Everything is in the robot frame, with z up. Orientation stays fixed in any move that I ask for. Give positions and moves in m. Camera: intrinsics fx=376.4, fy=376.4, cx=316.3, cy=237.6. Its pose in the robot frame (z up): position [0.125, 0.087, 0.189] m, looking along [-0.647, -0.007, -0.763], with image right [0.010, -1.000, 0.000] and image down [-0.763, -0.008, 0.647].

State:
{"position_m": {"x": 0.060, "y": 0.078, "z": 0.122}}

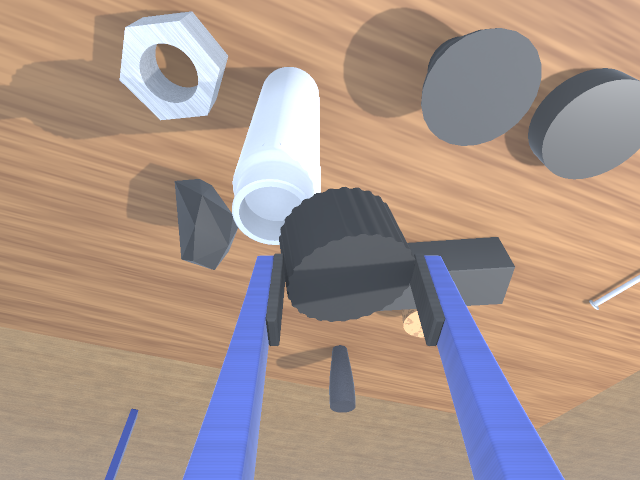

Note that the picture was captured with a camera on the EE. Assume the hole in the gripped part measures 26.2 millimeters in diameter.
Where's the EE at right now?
{"x": 0.060, "y": 0.078, "z": 0.122}
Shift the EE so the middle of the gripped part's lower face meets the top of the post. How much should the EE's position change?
{"x": -0.003, "y": 0.019, "z": -0.012}
